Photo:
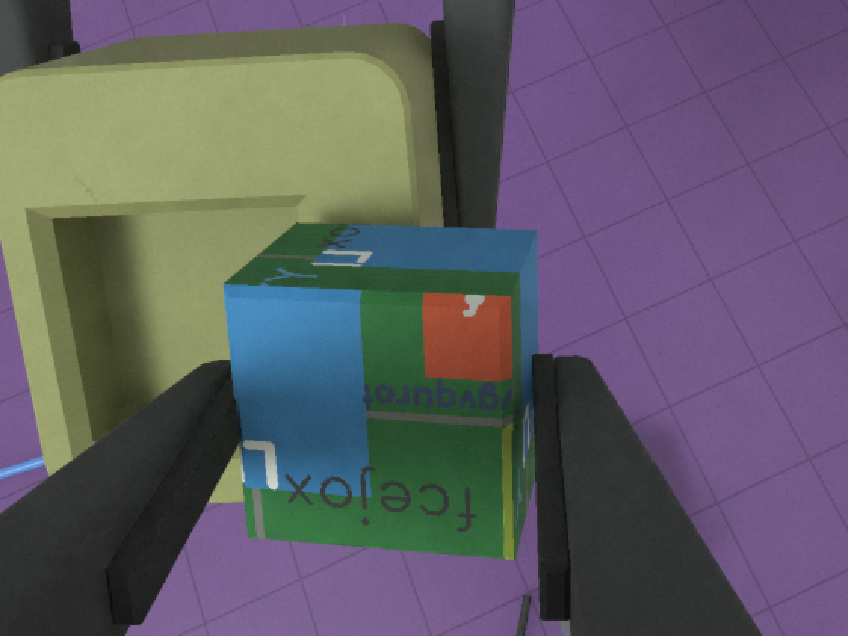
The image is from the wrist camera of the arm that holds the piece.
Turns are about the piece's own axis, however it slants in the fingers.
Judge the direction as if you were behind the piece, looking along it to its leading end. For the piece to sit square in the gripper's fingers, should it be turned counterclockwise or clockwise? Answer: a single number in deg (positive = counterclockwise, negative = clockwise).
0

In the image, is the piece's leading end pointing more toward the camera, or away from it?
away

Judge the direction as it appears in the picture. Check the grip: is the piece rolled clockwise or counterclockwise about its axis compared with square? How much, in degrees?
0°
